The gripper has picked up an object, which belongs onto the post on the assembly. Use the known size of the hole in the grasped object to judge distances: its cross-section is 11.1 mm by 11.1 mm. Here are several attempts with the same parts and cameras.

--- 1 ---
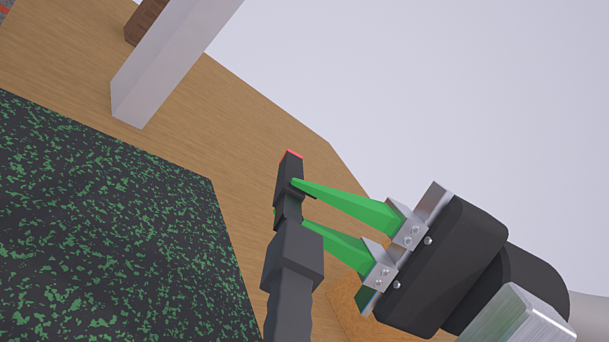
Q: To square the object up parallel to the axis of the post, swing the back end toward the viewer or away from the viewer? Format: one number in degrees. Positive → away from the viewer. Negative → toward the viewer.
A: -11

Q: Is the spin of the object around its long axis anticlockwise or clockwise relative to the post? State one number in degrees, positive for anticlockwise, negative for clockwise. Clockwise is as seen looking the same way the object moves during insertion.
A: -1
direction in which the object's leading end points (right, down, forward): [0.03, -0.44, 0.90]

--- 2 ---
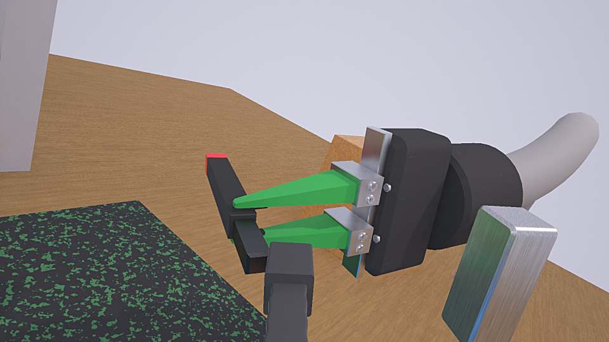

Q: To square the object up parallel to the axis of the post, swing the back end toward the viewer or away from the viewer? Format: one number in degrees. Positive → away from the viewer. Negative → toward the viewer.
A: 11

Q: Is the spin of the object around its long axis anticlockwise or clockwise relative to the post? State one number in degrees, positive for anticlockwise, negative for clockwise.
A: 3
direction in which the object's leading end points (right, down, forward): [-0.01, -0.29, 0.96]

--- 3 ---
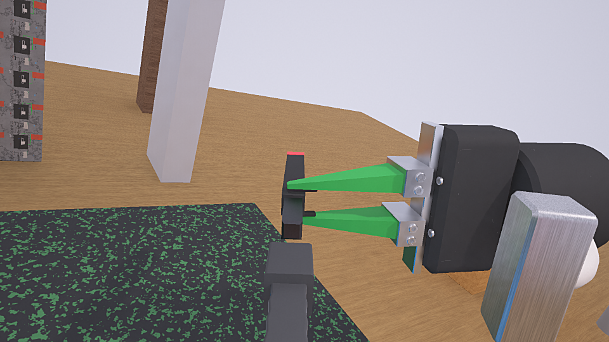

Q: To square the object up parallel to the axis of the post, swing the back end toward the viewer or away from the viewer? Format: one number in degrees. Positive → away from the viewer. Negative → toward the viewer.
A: 0

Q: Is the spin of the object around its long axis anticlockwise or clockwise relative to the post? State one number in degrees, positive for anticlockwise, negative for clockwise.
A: 0
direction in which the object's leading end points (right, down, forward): [-0.01, -0.29, 0.96]

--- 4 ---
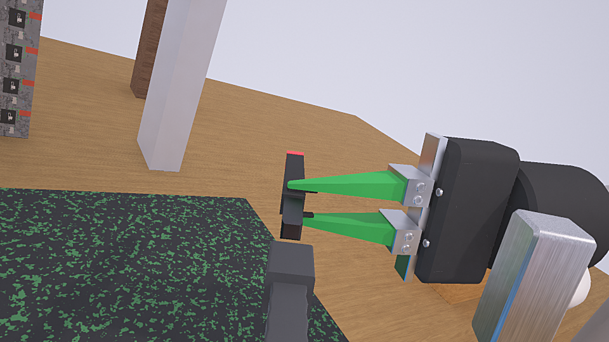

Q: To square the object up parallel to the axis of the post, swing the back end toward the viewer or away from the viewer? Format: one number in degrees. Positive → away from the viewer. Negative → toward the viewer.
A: 0

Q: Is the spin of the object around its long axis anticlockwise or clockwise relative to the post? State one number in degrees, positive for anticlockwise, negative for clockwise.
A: 0
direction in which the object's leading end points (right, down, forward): [-0.01, -0.29, 0.96]

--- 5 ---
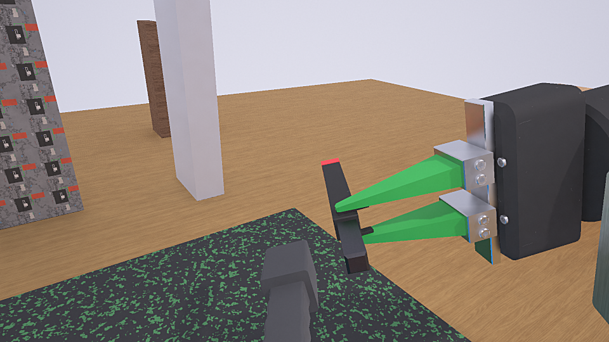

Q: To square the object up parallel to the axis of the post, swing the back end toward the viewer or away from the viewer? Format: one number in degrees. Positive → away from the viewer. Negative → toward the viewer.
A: 3

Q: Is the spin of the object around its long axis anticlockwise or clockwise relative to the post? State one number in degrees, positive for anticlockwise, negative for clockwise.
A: 2
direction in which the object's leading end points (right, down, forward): [-0.01, -0.28, 0.96]

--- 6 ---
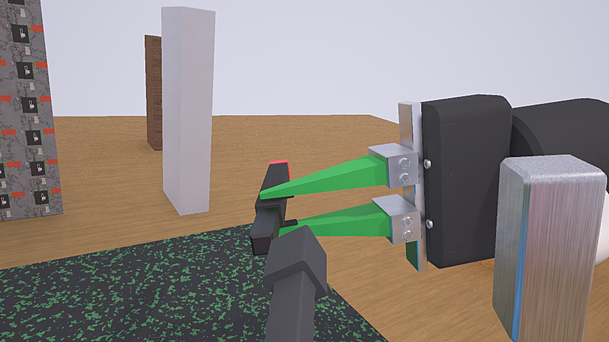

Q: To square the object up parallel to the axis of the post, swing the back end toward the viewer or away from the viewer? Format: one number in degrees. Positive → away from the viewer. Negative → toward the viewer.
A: -9

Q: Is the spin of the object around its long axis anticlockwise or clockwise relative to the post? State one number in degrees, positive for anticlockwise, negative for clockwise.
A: 22
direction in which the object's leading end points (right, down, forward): [0.05, -0.40, 0.92]

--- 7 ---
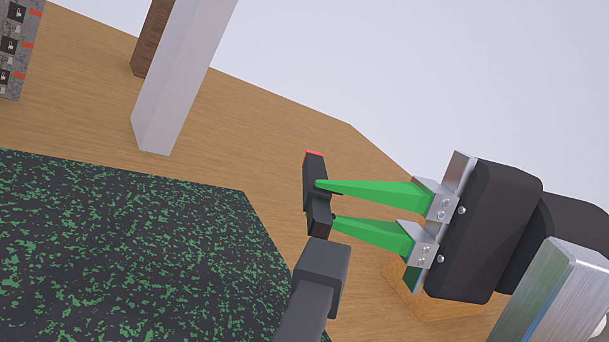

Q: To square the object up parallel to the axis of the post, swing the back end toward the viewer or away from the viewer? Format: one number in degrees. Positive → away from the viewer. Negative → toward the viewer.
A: 0

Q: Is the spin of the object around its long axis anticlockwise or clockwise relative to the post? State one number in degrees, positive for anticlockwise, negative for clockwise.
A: 9
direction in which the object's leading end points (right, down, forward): [0.26, -0.32, 0.91]

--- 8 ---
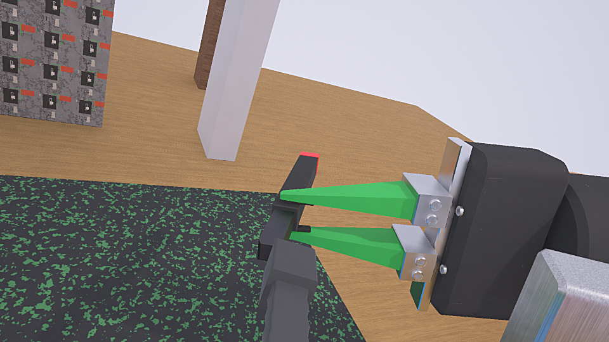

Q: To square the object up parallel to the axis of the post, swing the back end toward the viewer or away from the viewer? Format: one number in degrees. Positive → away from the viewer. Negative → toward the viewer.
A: 5

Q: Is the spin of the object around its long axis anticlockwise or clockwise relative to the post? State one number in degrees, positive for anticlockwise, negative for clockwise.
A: -12
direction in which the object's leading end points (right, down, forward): [-0.01, -0.29, 0.96]
